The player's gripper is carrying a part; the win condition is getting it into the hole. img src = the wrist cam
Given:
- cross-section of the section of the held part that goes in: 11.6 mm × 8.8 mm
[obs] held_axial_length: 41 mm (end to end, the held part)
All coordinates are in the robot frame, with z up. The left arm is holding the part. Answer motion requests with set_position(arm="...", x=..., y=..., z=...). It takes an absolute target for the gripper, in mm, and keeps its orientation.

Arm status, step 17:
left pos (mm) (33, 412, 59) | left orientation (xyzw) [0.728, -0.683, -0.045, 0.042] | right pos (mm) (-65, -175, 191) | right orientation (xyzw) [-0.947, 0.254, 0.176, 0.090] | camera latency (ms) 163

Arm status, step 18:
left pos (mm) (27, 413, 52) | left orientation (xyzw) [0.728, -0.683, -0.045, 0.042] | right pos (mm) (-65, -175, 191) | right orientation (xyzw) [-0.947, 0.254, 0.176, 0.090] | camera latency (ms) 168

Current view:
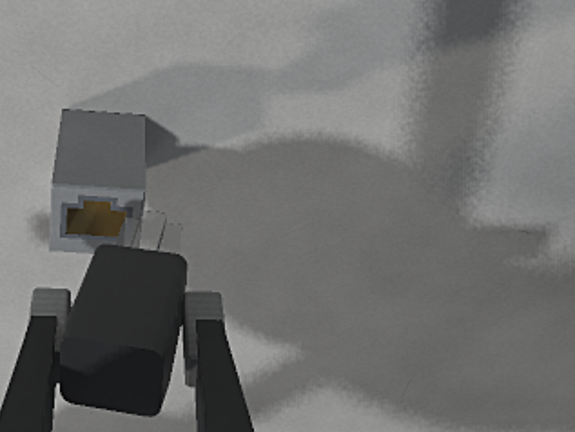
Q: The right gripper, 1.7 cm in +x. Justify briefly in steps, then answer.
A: Now at (-65, -175, 191)
Move by (17, 0, 0)
x: -65 + 17 = -48
y: -175 + 0 = -175
z: 191 + 0 = 191
Answer: set_position(arm="right", x=-48, y=-175, z=191)
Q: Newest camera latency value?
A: 168 ms
